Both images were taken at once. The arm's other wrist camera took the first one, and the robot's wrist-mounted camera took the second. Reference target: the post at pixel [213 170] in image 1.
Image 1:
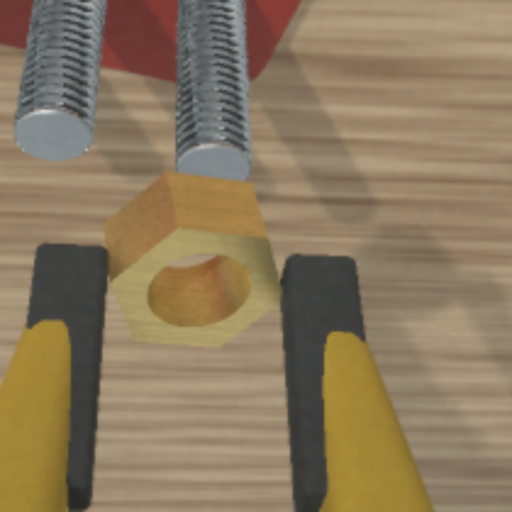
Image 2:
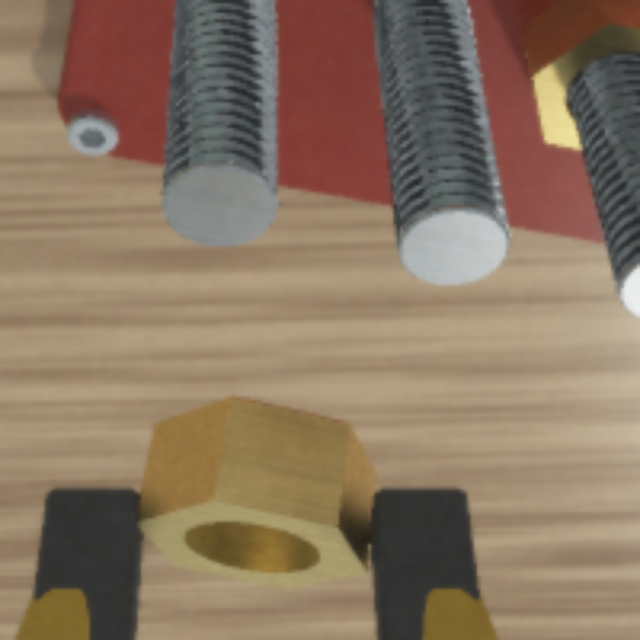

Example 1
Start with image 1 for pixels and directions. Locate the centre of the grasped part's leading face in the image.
(187, 231)

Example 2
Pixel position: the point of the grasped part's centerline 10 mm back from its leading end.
(199, 290)

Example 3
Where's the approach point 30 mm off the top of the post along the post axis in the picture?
(215, 352)

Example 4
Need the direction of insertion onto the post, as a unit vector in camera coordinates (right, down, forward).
[0.00, -0.72, 0.69]

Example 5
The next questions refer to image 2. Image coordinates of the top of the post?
(219, 209)

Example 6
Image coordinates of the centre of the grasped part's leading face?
(267, 446)

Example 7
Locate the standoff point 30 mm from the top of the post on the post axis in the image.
(212, 459)

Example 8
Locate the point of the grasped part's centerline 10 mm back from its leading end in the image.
(252, 546)

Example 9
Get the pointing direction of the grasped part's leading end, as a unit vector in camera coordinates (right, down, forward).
[0.14, -0.84, 0.53]

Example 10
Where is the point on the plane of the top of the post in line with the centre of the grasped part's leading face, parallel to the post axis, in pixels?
(266, 292)

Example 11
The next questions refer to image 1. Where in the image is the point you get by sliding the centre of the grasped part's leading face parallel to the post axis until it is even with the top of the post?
(188, 114)

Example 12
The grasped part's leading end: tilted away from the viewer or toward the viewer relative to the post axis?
Away

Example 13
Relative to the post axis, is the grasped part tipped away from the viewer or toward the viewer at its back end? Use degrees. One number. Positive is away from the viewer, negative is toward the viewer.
-11

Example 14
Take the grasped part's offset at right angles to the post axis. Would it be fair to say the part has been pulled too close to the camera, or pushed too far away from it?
pulled

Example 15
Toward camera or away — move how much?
13 mm away from the camera.

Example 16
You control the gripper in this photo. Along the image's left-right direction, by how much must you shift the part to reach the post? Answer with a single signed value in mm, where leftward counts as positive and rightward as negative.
-4 mm

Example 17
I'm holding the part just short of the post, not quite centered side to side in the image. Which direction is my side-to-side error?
Leftward.

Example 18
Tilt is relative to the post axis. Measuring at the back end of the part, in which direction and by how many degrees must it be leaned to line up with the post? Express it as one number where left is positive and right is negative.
+9°

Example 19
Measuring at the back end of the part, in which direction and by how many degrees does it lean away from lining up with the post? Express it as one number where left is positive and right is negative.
-9°

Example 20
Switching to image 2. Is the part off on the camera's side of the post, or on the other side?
the other side

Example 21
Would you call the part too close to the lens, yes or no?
No
